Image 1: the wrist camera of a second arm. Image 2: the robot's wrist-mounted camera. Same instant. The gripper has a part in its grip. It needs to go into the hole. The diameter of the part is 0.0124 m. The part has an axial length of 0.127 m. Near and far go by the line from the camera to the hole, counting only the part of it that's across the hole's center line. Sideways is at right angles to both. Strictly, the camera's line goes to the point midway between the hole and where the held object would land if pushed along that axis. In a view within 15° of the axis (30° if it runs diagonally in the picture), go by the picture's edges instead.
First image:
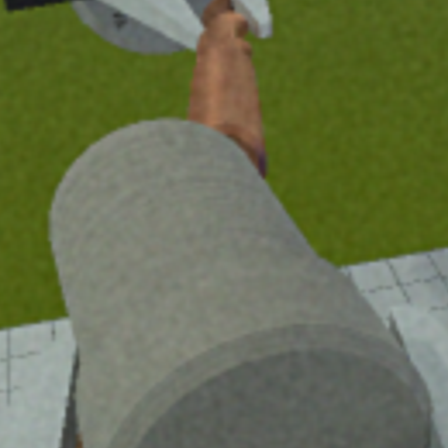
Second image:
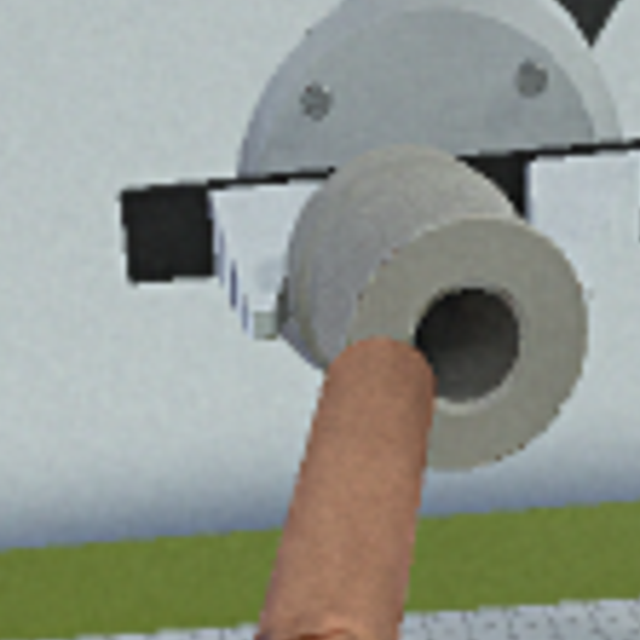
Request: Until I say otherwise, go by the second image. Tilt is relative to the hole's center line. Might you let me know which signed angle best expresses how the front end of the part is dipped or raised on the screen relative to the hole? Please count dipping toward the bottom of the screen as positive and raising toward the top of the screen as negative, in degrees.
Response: -10.6°
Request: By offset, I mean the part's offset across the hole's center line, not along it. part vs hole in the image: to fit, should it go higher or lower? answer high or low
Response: high
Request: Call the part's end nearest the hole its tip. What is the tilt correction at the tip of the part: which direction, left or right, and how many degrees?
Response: Left, 13.7°
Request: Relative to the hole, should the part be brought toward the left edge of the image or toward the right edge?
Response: It should be brought toward the right edge.
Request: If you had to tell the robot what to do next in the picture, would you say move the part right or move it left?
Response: I'd say move it right.
